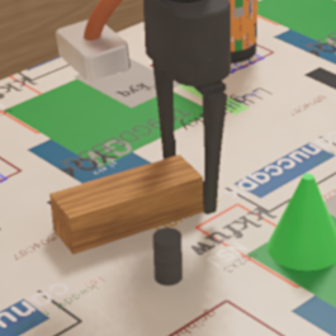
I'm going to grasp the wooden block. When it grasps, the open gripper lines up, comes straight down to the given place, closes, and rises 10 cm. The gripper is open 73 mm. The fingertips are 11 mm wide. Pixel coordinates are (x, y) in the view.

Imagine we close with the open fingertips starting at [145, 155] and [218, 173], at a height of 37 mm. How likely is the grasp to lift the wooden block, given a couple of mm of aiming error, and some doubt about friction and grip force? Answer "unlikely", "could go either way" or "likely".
unlikely
